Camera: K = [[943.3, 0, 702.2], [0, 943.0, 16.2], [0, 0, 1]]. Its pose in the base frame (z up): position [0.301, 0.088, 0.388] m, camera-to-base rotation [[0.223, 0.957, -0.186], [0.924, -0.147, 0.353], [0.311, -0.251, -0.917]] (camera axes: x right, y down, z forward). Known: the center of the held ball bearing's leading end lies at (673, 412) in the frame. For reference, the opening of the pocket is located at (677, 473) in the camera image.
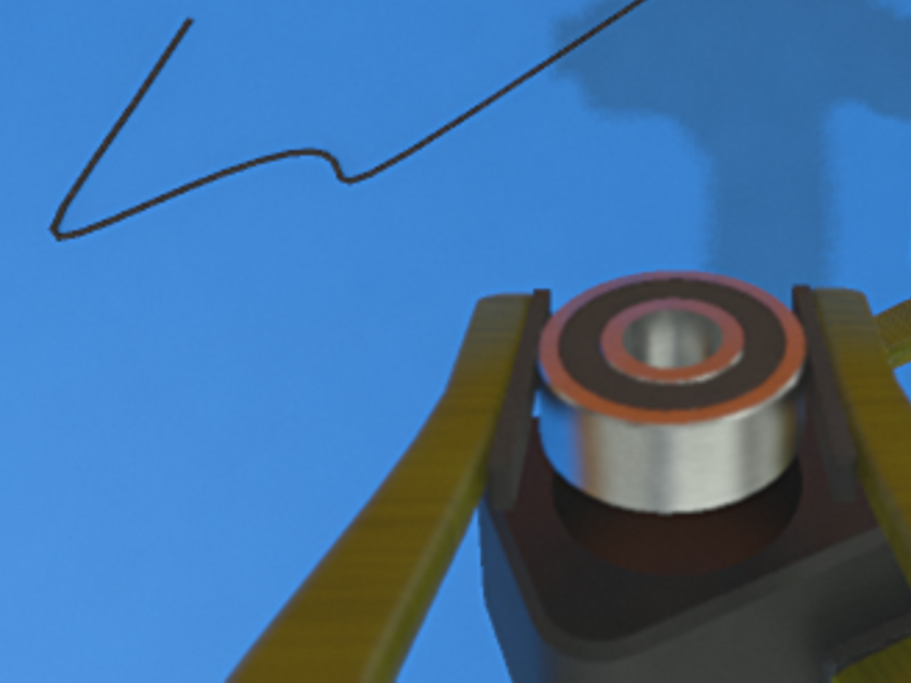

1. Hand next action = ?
Move the held ball bearing 5.6 mm farther from the camera. Then slide it straight in.

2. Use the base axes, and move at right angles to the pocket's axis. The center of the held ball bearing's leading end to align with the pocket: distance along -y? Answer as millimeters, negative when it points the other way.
-2.4

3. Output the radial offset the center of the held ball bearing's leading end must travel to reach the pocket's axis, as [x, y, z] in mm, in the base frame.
[-2.3, 2.4, -4.6]

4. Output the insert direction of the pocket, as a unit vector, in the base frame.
[0.88, -0.06, -0.47]

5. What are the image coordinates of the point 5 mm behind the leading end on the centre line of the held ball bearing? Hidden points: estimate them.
(672, 371)

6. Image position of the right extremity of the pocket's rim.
(801, 470)

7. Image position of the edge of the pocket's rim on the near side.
(678, 575)

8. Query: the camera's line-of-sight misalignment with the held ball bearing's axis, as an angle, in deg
53

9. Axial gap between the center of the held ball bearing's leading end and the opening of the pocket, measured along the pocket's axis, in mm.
12.4 mm

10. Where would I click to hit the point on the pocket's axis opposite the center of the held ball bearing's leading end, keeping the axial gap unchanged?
(677, 379)

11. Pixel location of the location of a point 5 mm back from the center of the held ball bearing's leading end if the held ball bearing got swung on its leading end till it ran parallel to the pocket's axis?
(672, 371)

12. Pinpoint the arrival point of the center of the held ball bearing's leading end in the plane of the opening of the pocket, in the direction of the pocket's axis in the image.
(673, 509)
